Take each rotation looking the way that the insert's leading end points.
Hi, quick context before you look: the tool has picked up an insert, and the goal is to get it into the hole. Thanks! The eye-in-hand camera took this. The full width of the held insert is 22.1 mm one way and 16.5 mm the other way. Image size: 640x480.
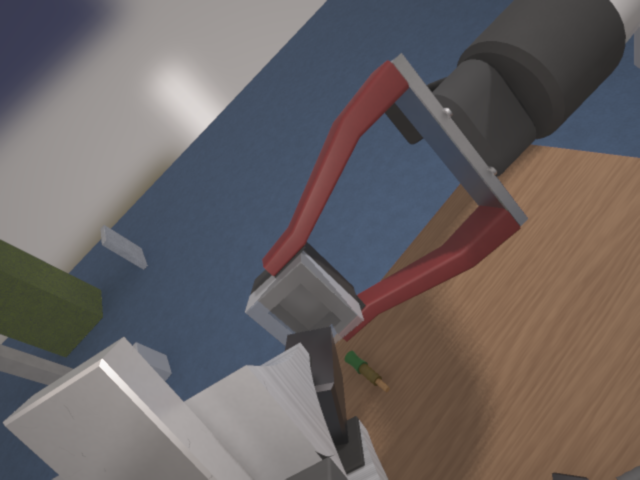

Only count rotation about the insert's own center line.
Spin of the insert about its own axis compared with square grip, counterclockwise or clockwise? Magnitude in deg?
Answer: Clockwise, 21°
